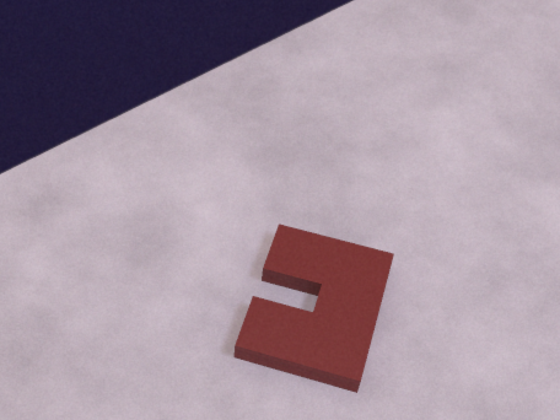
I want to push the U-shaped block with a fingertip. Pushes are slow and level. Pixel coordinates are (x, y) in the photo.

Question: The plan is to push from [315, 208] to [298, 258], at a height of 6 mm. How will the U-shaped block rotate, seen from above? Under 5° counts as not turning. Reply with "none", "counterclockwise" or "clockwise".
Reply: counterclockwise
